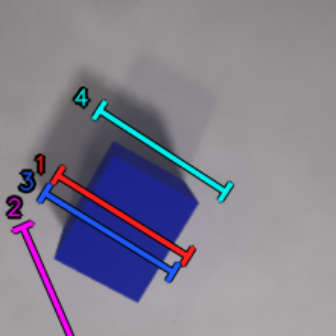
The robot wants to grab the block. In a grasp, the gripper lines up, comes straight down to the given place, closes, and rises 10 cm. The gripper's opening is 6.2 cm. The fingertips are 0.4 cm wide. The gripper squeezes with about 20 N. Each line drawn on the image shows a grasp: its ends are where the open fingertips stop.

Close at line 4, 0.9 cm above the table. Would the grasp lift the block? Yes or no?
No
